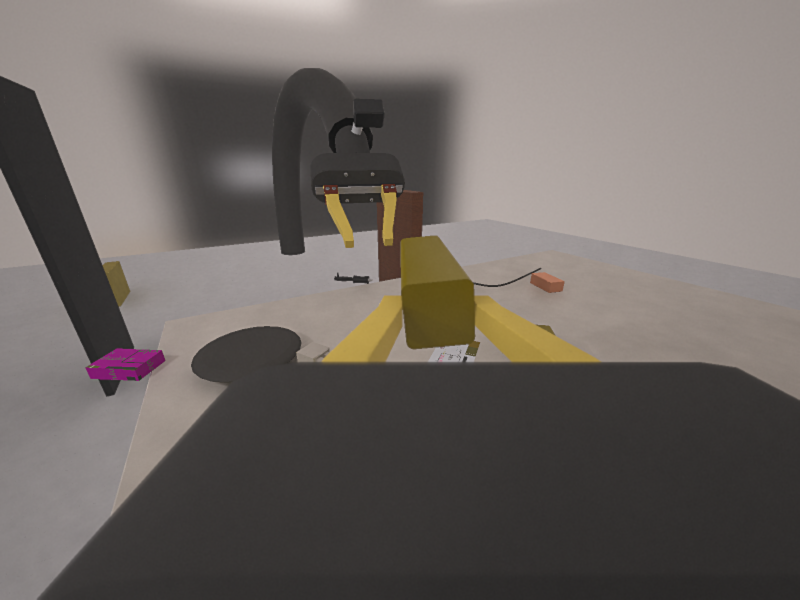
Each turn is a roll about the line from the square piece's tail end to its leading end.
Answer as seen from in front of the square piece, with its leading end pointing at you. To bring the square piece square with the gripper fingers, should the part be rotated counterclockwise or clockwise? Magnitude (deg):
Counterclockwise, 6°
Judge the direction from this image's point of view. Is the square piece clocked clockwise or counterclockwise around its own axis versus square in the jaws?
Counterclockwise
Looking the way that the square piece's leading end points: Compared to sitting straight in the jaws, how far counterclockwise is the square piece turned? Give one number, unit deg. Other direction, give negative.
6
